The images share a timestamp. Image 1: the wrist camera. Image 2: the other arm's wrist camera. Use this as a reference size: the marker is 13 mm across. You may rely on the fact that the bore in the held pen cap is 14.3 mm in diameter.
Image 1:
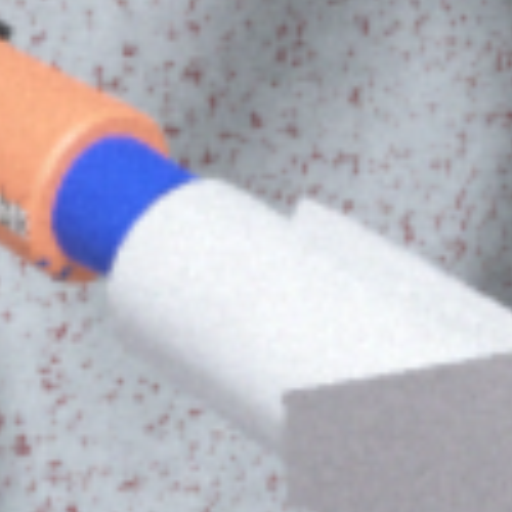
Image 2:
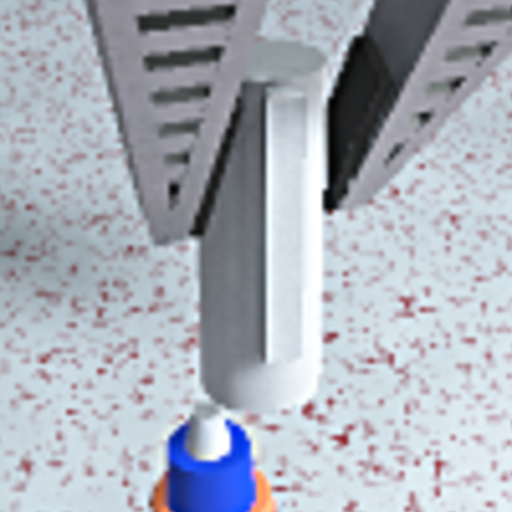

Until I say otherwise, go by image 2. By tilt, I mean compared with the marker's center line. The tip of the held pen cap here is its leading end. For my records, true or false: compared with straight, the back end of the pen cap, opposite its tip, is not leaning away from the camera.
False
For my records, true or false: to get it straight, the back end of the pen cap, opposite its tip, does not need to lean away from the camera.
True
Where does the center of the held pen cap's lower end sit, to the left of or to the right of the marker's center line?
right
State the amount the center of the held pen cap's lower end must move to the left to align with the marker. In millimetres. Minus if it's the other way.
7.6
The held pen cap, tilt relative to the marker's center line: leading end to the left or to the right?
left
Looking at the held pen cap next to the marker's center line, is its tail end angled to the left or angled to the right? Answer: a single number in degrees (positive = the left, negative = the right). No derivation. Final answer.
-1.8
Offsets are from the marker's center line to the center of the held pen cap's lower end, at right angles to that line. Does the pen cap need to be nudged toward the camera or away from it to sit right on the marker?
Toward it
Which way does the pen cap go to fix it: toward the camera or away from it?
Toward the camera, 2.7 mm.
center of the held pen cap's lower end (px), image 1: [181, 269]
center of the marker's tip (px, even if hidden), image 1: [221, 265]
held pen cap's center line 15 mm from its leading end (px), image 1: [308, 351]
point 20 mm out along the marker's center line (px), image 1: [394, 363]
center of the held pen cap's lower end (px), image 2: [259, 381]
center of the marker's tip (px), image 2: [205, 409]
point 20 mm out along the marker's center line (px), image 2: [197, 286]
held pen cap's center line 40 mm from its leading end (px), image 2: [260, 109]
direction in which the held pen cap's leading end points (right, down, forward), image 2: [0.00, 0.90, 0.43]
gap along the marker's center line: 2.3 mm
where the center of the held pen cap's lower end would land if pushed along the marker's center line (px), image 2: [260, 394]
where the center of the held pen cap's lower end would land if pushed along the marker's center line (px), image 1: [162, 258]
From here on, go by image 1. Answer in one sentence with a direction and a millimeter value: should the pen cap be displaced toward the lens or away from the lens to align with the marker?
It should be displaced 7.8 mm away from the lens.
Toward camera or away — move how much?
7.8 mm away from the camera.
